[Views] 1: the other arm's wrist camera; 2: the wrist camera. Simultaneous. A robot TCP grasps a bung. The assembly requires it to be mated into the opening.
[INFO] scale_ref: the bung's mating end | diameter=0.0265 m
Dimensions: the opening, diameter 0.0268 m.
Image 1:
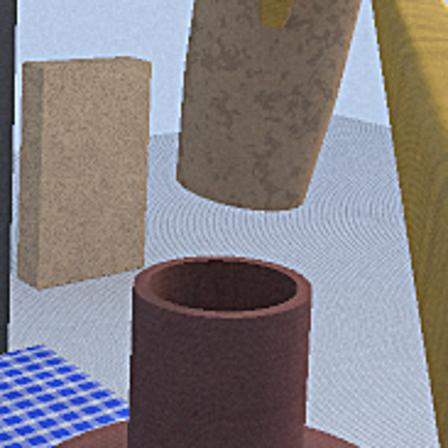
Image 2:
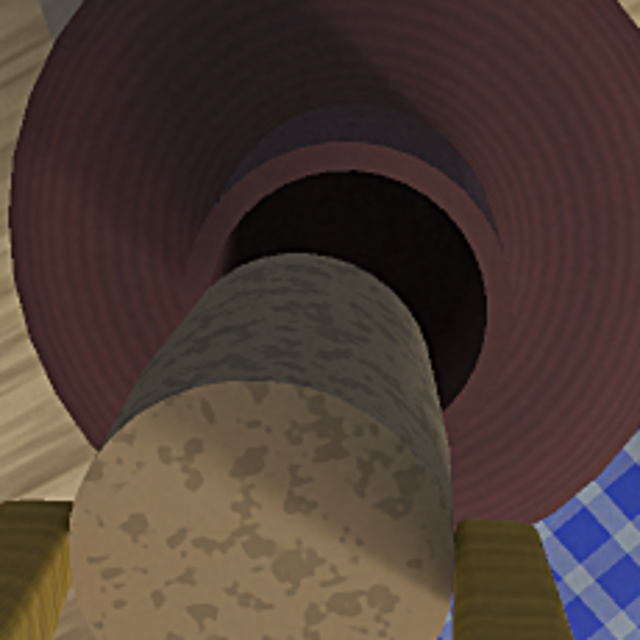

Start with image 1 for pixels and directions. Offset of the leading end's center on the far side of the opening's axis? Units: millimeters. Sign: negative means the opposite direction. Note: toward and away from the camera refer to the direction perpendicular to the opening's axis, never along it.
-4

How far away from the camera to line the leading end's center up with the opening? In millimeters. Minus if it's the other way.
+4

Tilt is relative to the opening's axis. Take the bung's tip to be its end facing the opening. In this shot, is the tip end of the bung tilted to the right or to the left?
It's tilted to the left.

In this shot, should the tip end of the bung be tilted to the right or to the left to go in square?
It should be tilted to the right.

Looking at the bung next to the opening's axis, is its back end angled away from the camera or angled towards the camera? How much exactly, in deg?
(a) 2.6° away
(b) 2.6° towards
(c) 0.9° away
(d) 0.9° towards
b

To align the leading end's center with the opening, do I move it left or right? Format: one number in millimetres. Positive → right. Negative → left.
-2

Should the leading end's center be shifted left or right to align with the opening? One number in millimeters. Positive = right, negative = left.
-2

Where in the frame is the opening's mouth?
(223, 284)

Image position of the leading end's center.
(240, 187)

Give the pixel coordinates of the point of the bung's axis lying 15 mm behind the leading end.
(256, 104)

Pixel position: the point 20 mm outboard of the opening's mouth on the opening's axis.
(227, 174)

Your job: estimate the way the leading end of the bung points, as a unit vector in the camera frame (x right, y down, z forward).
[-0.19, 0.97, 0.13]

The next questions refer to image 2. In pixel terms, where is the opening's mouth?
(348, 312)

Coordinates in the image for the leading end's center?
(303, 378)

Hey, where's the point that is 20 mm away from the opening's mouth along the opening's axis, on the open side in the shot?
(343, 354)

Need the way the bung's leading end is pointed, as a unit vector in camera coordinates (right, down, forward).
[0.00, -0.49, 0.87]

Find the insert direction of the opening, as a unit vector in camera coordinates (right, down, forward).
[-0.04, -0.36, 0.93]

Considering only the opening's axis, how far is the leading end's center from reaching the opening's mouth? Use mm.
19 mm

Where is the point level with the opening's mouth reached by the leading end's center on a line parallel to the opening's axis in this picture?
(311, 337)

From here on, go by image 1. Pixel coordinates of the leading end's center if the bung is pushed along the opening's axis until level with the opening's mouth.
(235, 291)

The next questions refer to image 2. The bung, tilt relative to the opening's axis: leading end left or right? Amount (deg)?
2.3° right

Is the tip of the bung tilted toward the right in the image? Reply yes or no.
yes
